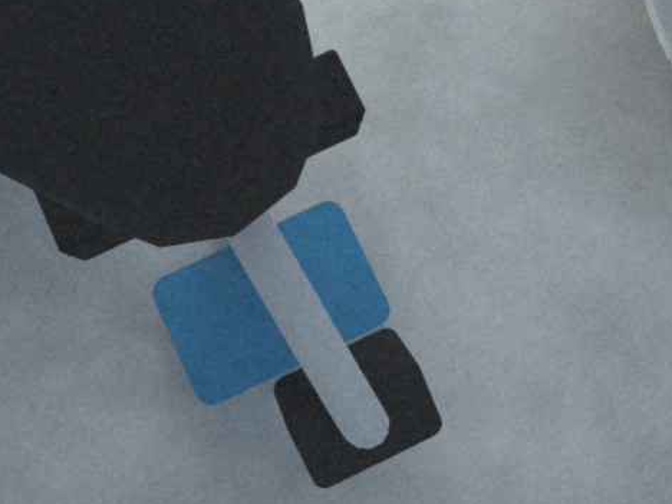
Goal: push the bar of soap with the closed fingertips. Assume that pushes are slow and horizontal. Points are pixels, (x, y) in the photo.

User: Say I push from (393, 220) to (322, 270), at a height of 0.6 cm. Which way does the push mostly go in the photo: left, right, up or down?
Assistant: left

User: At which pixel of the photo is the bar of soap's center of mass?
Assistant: (271, 302)

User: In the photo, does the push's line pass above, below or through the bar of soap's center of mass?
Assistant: Through it

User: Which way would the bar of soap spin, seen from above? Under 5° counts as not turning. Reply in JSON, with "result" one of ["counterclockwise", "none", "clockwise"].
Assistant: {"result": "none"}
